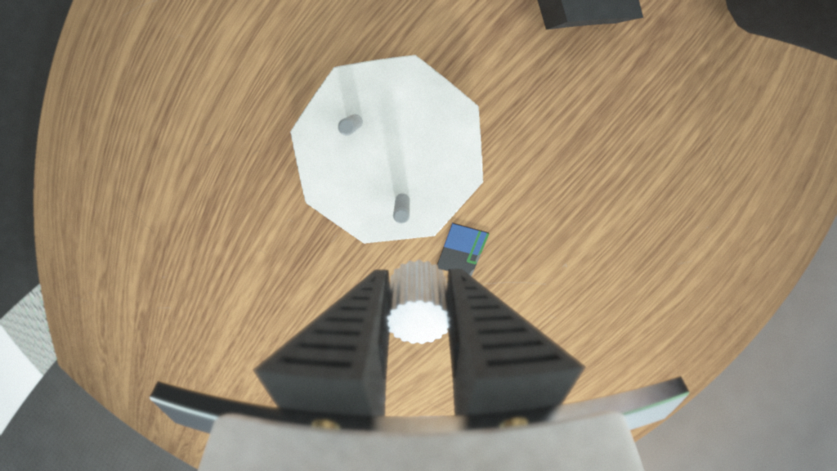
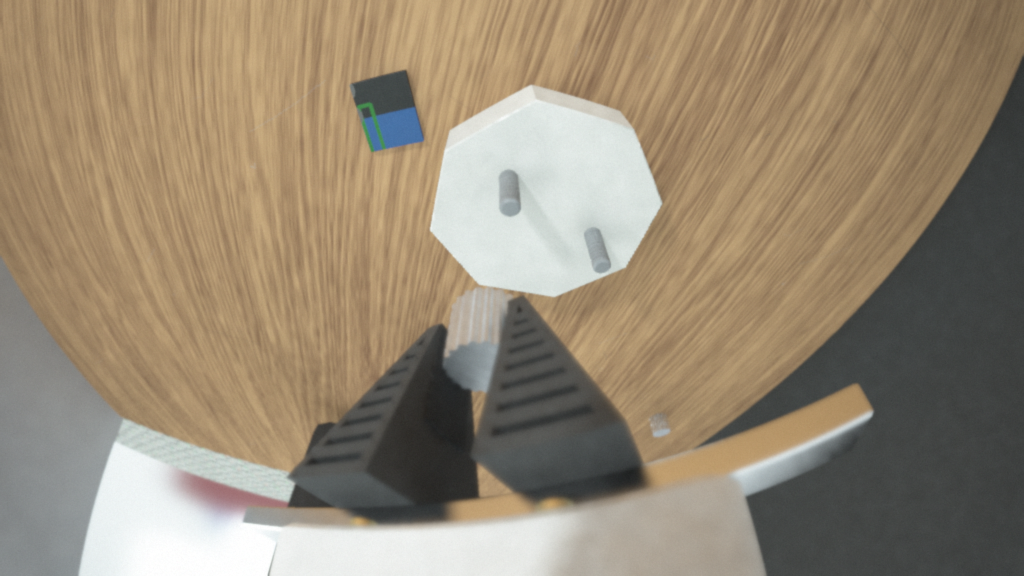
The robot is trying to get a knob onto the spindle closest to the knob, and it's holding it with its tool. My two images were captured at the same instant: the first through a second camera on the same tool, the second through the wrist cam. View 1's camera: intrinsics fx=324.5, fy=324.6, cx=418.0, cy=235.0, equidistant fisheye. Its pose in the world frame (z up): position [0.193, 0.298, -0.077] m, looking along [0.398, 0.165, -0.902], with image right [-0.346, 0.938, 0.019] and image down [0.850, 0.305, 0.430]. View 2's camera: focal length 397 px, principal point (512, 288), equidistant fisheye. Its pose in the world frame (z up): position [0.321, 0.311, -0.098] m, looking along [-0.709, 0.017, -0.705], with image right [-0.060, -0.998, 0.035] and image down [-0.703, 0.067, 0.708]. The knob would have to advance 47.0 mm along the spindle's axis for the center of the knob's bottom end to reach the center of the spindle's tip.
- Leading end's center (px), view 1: (418, 281)
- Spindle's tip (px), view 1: (401, 216)
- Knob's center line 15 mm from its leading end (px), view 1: (418, 316)
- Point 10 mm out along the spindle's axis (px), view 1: (400, 225)
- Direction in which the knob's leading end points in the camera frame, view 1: [-0.01, -0.54, 0.84]
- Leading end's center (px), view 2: (486, 314)
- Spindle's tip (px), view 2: (510, 209)
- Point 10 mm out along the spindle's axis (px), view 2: (511, 226)
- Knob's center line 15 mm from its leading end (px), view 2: (483, 359)
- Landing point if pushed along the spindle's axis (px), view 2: (488, 209)
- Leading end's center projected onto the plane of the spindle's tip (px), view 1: (416, 223)
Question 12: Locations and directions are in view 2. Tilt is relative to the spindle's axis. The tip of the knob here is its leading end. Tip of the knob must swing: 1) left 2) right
1
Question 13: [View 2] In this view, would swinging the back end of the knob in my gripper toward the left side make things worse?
Yes
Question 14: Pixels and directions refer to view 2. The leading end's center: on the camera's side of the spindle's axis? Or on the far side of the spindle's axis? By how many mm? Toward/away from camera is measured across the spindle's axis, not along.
Camera's side, 0.3 mm
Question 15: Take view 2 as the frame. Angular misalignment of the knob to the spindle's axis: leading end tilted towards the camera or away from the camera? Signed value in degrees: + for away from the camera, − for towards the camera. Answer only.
7
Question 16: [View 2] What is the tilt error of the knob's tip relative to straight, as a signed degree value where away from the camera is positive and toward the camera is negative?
+7°
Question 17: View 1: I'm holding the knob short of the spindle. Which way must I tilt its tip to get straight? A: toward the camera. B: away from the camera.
B
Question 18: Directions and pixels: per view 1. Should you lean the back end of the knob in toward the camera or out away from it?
toward
